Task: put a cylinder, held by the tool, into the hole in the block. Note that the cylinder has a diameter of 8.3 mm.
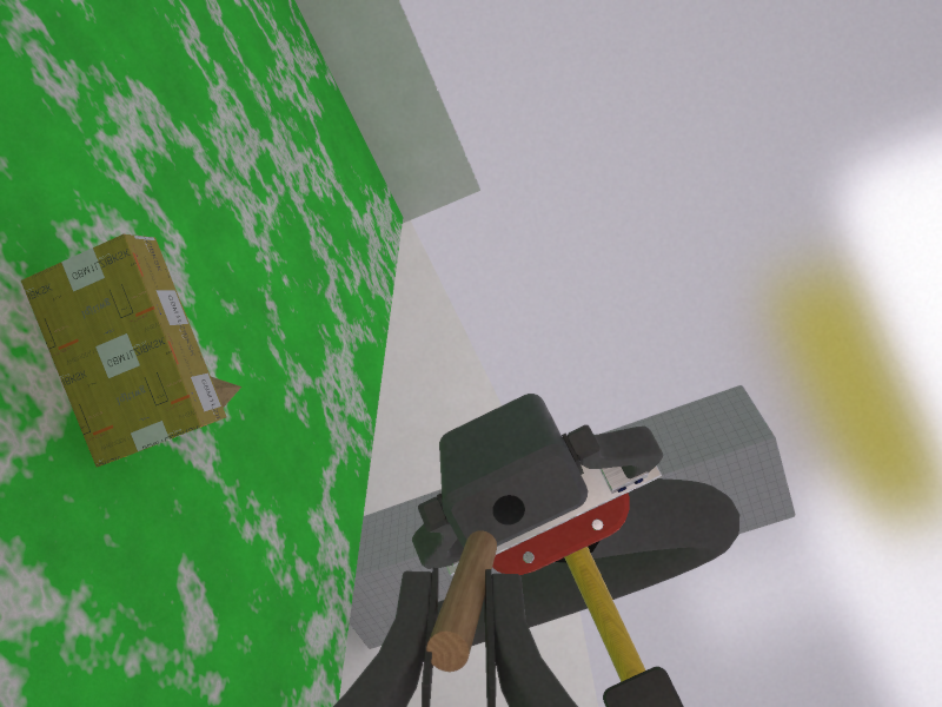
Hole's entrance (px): (508, 510)
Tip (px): (481, 545)
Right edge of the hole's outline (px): (524, 506)
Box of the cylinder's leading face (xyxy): [466, 530, 497, 560]
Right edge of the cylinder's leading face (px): (496, 543)
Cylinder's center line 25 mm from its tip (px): (468, 586)
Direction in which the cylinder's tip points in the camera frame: [0.13, -0.12, 0.98]
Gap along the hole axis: 6.6 mm
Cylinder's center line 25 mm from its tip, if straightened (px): (489, 599)
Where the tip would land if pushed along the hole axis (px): (479, 533)
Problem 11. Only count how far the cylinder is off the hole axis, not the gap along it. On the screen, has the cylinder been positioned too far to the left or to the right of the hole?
It has been positioned too far to the left.
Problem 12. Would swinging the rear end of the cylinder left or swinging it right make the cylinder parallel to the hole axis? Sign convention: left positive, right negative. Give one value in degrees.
-10
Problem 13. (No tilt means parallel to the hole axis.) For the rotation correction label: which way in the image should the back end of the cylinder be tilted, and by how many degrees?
Right, 10°
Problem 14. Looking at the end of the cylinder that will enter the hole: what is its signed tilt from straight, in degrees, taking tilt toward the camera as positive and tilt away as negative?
-9°
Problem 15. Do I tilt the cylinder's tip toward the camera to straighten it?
Yes.
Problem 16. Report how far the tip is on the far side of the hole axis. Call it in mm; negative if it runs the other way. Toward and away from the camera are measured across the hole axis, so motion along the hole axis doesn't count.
5.3
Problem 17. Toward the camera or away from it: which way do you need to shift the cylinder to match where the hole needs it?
Toward
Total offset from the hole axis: 10.5 mm
